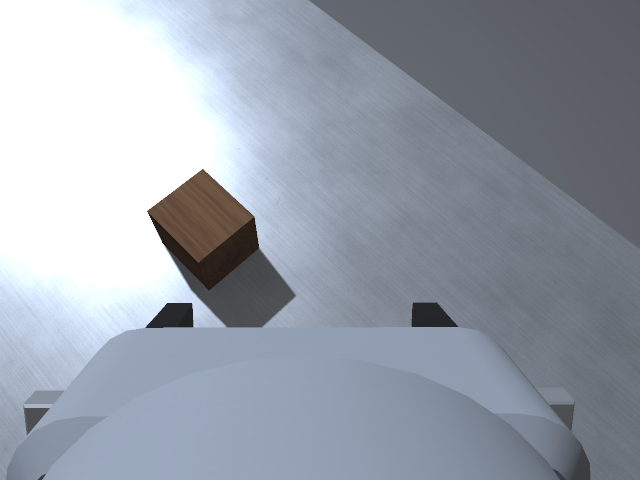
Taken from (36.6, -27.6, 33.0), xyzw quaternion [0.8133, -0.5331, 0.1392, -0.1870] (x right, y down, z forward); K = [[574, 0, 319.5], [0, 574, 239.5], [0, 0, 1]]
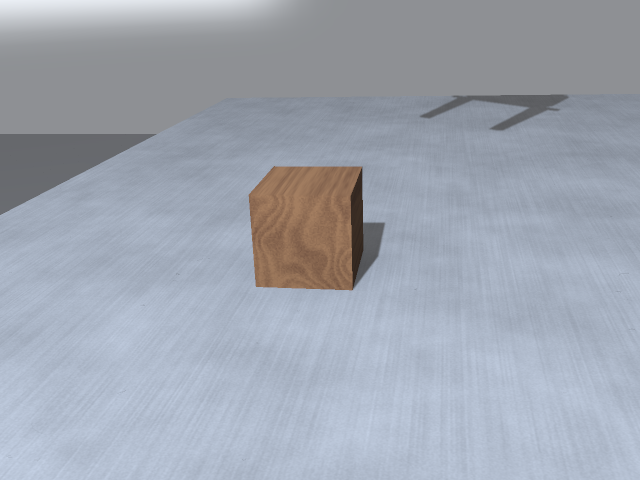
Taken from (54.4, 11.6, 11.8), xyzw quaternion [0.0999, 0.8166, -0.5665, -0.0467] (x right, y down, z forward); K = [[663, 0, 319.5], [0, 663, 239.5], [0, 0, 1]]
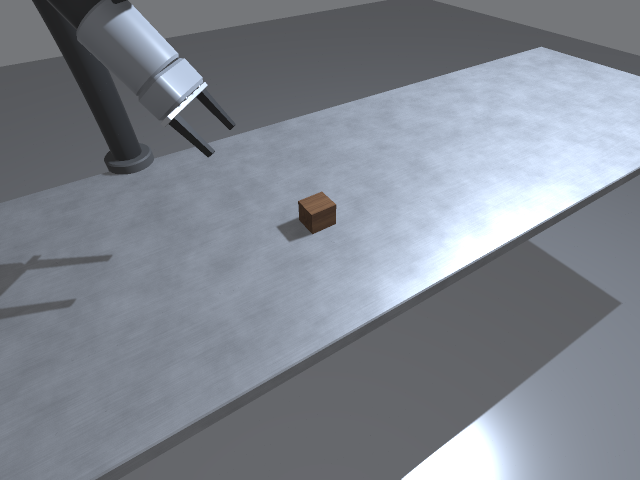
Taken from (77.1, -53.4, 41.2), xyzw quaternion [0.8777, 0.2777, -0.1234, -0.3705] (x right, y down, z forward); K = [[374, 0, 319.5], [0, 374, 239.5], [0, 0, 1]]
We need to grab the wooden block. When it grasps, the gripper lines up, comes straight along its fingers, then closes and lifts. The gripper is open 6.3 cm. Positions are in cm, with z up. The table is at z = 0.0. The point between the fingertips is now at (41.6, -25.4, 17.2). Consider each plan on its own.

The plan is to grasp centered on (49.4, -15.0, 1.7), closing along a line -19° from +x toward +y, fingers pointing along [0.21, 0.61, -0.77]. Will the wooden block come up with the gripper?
Yes.

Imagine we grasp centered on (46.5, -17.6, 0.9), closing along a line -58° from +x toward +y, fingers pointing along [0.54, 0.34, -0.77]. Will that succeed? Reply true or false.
false

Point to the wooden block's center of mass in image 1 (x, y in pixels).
(206, 230)

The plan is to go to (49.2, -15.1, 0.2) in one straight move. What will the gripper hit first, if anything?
The wooden block

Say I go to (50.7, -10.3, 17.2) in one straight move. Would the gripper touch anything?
No.

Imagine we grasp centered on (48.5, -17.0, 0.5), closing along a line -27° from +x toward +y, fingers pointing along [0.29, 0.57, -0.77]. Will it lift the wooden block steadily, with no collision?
Yes

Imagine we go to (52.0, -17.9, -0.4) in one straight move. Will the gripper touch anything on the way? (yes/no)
yes

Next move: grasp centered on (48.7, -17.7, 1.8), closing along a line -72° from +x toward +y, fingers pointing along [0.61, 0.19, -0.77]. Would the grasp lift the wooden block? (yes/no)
no

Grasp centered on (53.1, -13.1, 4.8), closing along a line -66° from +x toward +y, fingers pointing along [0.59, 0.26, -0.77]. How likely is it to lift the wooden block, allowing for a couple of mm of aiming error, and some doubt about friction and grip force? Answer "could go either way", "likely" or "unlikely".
unlikely

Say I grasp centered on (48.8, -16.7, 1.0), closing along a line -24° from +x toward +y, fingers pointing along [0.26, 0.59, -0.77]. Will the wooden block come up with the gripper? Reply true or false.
true
